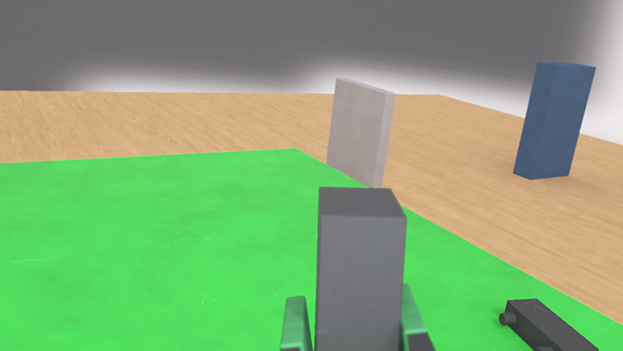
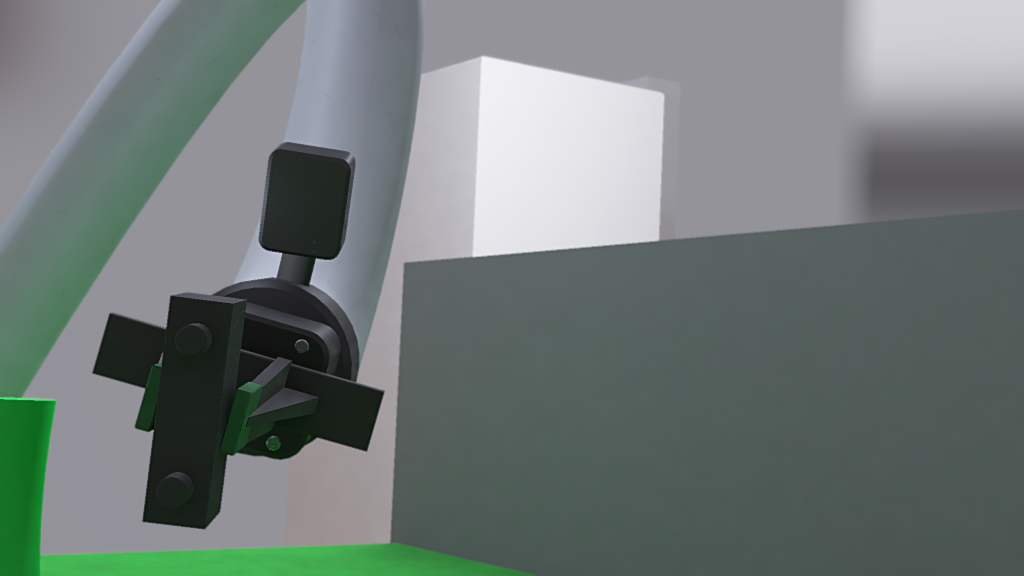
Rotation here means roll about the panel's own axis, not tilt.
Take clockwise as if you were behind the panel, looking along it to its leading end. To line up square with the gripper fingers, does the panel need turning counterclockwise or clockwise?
Counterclockwise

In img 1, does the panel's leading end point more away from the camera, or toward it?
Away

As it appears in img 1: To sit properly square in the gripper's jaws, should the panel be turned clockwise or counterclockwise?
Counterclockwise

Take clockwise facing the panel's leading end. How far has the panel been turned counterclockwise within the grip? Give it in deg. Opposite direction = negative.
9

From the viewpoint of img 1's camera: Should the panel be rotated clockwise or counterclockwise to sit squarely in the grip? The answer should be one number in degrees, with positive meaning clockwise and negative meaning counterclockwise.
-9
